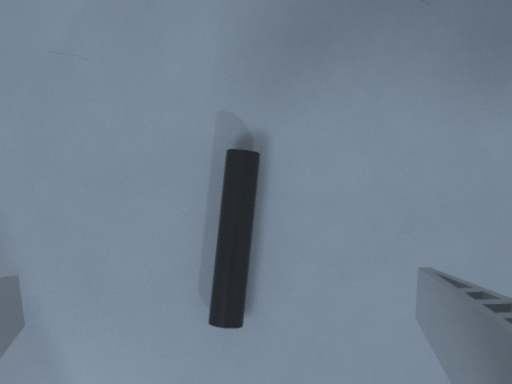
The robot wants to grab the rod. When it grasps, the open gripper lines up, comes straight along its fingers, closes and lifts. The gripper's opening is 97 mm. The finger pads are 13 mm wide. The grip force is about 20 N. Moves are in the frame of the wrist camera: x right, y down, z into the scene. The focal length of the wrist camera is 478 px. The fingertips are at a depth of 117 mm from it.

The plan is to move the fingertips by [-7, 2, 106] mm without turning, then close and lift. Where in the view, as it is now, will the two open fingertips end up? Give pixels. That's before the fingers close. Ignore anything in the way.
[118, 254] and [325, 250]

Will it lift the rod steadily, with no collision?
Yes.
